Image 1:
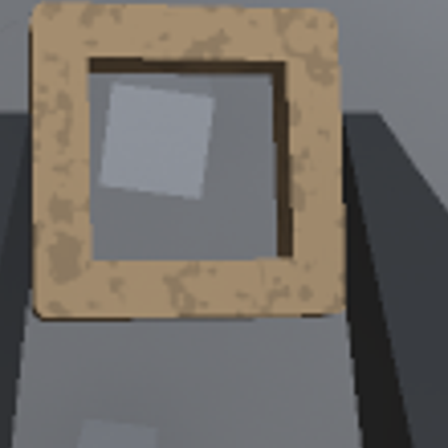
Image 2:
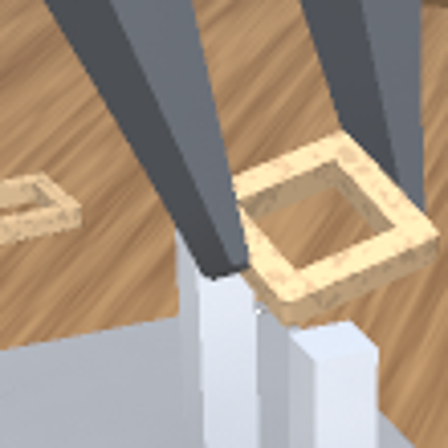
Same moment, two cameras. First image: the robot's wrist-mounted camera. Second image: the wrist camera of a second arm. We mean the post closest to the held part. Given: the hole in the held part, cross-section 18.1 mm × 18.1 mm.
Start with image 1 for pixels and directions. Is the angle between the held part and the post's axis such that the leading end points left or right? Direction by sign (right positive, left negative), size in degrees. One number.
-10
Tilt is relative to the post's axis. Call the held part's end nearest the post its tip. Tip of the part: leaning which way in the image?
Left
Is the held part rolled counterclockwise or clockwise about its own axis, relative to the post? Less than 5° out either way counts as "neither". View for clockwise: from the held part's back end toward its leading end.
Counterclockwise
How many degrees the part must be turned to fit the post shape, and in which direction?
8° clockwise
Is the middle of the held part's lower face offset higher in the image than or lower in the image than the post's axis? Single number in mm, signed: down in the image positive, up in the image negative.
+1
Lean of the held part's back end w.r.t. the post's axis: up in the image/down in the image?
Up
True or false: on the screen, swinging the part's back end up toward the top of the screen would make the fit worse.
True
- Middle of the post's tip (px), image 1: (156, 141)
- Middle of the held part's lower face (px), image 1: (180, 169)
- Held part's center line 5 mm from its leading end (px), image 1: (189, 159)
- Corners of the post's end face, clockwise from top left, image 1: (112, 83), (214, 97), (200, 198), (99, 185)
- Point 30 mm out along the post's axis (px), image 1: (148, 178)
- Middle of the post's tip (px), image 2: (332, 340)
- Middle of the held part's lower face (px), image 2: (315, 241)
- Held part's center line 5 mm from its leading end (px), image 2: (315, 217)
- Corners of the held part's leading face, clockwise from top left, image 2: (193, 221), (344, 157), (439, 261), (285, 331)
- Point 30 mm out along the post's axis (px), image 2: (332, 164)
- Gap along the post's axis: 18 mm
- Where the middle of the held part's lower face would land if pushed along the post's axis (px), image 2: (316, 342)
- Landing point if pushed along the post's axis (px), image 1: (181, 148)
